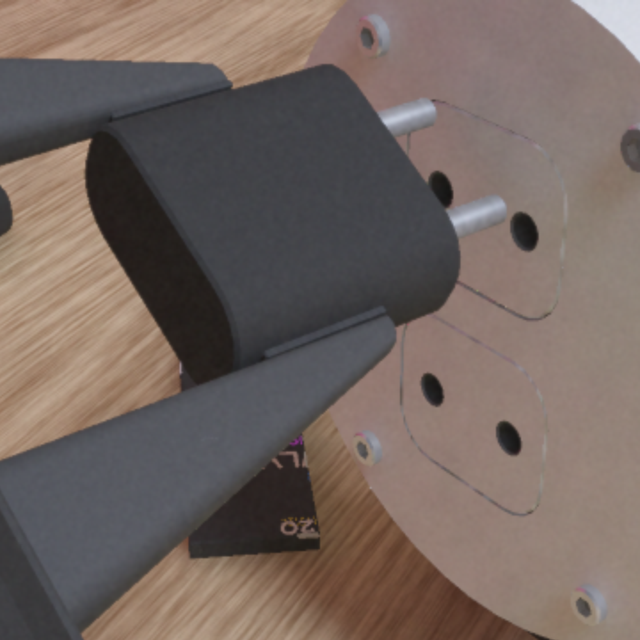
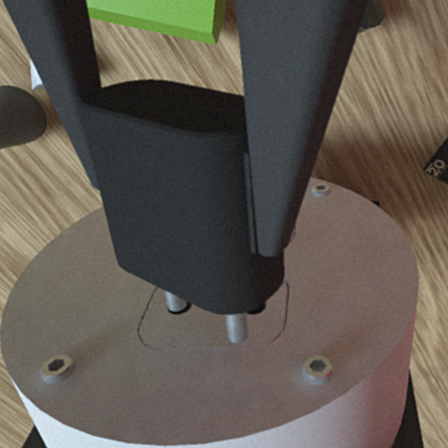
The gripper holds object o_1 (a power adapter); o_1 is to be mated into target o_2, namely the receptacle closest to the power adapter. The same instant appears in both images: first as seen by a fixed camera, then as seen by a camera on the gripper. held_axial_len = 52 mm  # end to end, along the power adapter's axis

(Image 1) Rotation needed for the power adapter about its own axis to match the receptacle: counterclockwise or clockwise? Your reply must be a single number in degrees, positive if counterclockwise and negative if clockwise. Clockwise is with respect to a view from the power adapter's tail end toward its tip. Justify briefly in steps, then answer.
Across its tip, its midline runs from (422, 101) to (507, 218)
Matched to the receptacle, that would run from (415, 135) to (516, 185)
So it's rolled about 31° clockwise
Final answer: 31
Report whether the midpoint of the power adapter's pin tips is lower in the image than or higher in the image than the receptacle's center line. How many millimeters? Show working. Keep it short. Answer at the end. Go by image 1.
Tip at (464, 159), receptacle at (481, 210)
Gap along the axis ≈ 4.1 mm
Pushed straight in, it lands at (484, 152)
Its miss has a component of 53.6 px up in the image
Scale that way ≈ 6.7 px/mm
Offset = 53.6 / 6.7 = 8.0 mm
Final answer: higher, 8.0 mm
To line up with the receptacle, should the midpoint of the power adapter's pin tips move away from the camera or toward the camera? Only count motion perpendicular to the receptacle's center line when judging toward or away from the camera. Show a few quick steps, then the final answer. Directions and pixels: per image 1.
Image 1: tip at (464, 159), receptacle at (481, 210)
Image 2: tip at (206, 321), receptacle at (216, 306)
Let g be the gap along the axis, d the offset away from image 1's camera, and s the offset downward in image 1
s ≈ -8.0 mm
In image 1 it looks 0.1 mm out along the axis: 0.78 g + 0.63 d + 0.01 s = 0.1
In image 2 it looks -2.8 mm across the axis (right is positive): 0.97 d - 0.23 s = -2.8
Solving: g = 4.1 mm, d = -4.8 mm
Final answer: away
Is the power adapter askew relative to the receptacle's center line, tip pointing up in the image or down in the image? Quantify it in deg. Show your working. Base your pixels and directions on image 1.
Tip at (464, 159)
50 mm back along its center line: (170, 257)
If it were straight, that would be at (174, 249)
The difference has a component of 6.3 px down in the image
At about 7.77 px/mm, that's 6.3 / 7.77 = 0.8 mm
Its tail end leans asin(0.8 / 50) = 1° that way, so its tip points up in the image
Final answer: up, 1°
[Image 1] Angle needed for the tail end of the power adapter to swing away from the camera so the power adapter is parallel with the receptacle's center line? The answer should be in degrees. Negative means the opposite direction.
-2
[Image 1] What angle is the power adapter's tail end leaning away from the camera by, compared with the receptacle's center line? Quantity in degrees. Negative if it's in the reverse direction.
2
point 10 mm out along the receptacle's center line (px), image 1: (431, 227)
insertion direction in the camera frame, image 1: [0.78, -0.33, 0.53]
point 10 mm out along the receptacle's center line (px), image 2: (211, 275)
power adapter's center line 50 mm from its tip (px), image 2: (177, 113)
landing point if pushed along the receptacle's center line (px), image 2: (209, 333)
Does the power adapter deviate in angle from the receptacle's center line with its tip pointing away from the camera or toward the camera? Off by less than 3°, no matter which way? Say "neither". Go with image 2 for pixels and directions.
neither
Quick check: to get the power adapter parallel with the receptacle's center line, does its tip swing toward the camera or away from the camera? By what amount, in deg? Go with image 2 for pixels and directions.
away, 1°
